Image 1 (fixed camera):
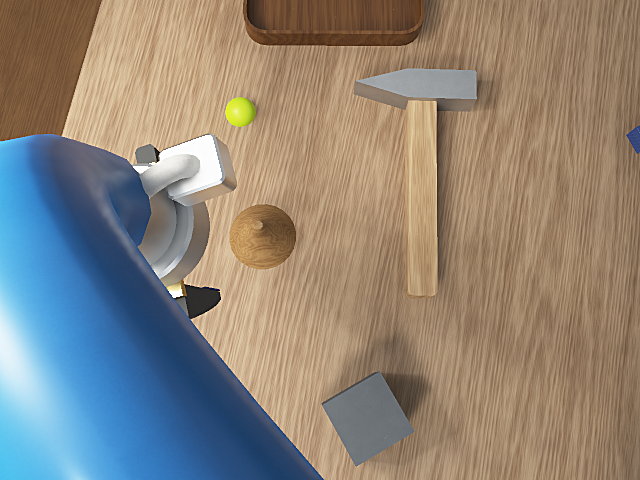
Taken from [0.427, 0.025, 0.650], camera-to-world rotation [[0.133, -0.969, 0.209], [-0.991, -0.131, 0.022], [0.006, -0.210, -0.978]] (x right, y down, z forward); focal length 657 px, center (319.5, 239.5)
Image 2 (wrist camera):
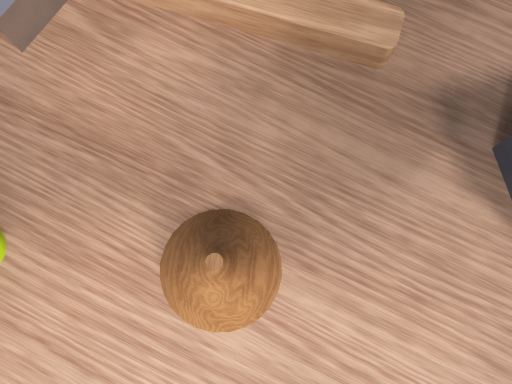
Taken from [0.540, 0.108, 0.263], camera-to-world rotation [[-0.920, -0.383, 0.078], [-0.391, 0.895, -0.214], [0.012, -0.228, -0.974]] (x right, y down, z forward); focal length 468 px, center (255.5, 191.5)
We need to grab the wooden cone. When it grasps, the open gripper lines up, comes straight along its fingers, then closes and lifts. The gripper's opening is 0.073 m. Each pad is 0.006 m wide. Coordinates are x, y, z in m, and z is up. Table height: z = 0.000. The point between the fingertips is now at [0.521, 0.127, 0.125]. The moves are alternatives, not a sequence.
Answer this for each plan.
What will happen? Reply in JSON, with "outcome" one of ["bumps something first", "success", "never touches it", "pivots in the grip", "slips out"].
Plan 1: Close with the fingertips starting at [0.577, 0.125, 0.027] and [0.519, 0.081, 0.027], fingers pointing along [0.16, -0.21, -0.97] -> {"outcome": "slips out"}
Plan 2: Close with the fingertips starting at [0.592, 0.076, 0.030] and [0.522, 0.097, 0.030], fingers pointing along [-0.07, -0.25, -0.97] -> {"outcome": "slips out"}
